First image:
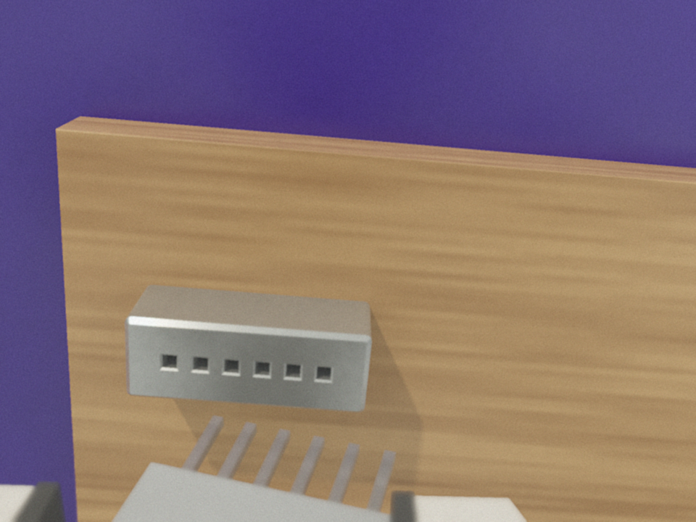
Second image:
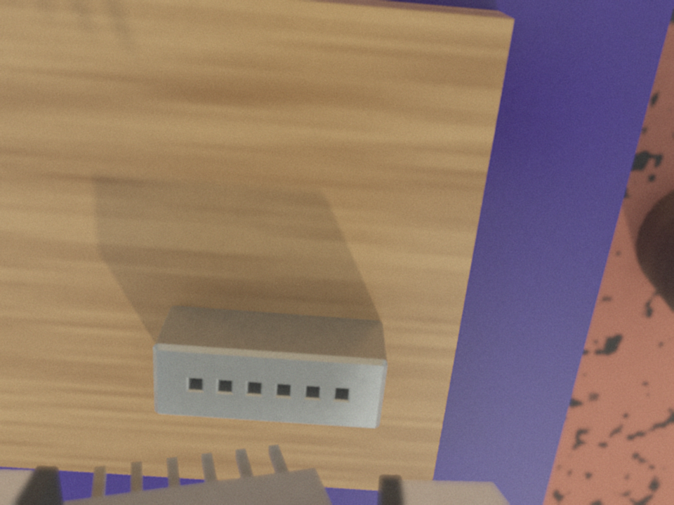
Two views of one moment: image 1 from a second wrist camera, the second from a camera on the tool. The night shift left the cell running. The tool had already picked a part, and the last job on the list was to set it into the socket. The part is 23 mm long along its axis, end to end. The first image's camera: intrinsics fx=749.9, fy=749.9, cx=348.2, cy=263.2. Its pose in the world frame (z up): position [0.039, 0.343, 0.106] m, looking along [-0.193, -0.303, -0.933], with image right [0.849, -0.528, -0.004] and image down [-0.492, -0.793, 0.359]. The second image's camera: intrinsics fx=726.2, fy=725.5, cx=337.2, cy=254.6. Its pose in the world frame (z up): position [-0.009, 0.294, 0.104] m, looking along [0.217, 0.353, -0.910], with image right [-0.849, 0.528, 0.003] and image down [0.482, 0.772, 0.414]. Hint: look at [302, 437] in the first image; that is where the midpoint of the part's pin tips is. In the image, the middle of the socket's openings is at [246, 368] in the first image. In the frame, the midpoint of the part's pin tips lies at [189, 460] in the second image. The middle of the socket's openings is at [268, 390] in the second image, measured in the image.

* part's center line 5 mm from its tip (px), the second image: [194, 496]
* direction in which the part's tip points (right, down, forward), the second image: [-0.26, -0.23, 0.94]
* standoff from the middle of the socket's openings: 9.4 mm
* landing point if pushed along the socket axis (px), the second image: [209, 387]
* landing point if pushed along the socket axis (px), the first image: [309, 371]

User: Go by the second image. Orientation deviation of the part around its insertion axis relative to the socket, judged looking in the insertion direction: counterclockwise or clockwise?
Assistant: counterclockwise

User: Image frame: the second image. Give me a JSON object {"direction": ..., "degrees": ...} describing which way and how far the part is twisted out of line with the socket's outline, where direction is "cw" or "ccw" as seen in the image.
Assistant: {"direction": "ccw", "degrees": 3}

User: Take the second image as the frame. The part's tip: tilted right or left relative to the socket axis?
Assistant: left

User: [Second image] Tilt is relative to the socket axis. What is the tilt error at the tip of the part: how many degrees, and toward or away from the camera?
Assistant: 14° away from the camera

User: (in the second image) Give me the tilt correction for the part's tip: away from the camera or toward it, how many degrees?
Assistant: Toward the camera, 14°
